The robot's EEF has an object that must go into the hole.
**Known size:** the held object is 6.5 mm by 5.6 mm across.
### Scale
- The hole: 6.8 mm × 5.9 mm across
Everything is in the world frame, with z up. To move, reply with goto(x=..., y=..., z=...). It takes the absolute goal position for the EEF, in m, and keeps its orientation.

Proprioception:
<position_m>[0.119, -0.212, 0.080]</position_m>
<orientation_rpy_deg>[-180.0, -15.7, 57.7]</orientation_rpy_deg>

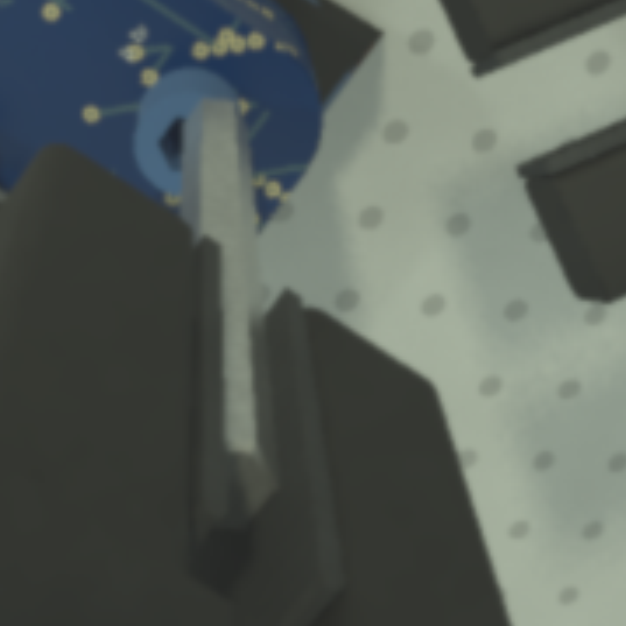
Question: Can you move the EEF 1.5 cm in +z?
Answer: goto(x=0.119, y=-0.212, z=0.095)
